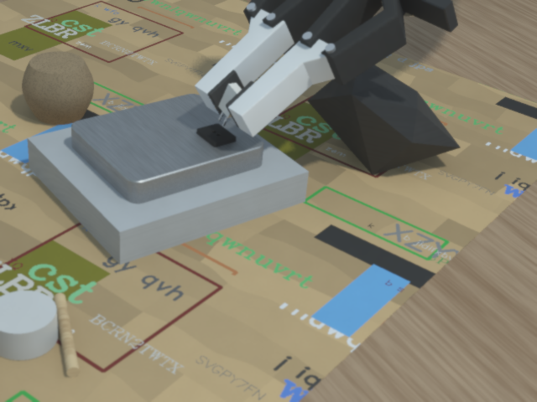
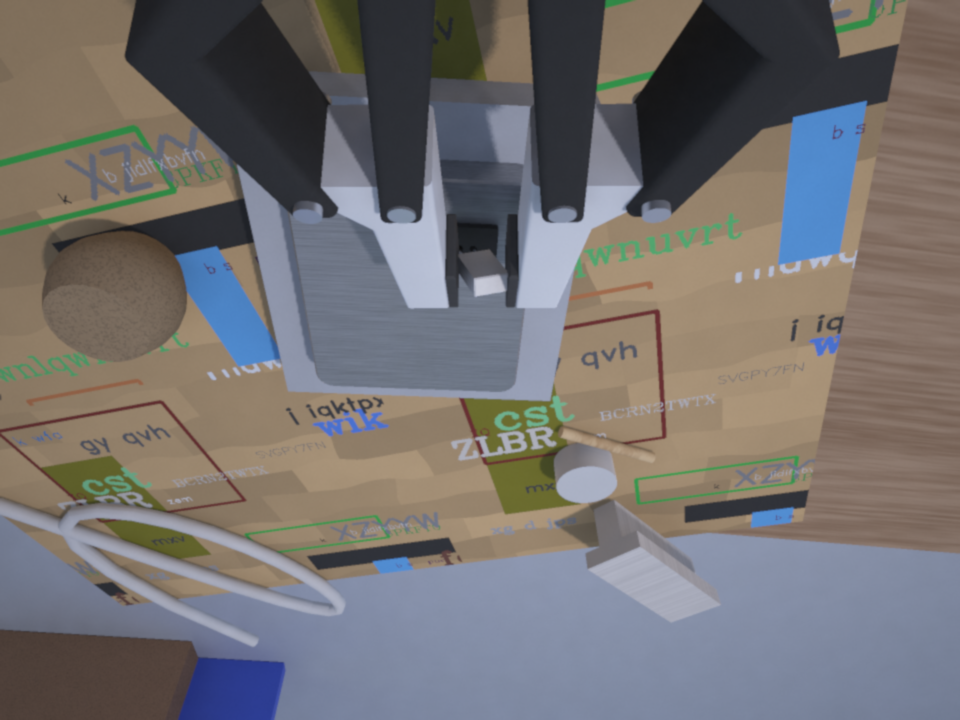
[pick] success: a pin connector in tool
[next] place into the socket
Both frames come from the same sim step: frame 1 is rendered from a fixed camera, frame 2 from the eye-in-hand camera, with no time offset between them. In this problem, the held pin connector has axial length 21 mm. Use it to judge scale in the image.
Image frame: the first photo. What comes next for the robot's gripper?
Tilt the pin connector's rear end 17° left and 9° away from the camera, pivoting on its tip. Twist it 3° clockwise, as seen from its rear end. Shift the pin connector 2.2 mm left and 1.7 mm toward the camera. Then guide it straight in.
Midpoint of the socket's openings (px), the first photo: (216, 133)
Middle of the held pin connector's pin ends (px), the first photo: (221, 122)
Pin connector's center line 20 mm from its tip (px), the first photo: (236, 89)
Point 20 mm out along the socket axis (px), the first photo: (218, 94)
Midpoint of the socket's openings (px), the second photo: (466, 249)
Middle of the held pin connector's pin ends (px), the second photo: (465, 249)
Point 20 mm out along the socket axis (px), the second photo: (464, 295)
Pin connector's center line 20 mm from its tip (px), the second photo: (490, 284)
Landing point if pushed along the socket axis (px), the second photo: (465, 239)
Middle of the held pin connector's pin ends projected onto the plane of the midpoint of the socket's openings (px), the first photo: (221, 131)
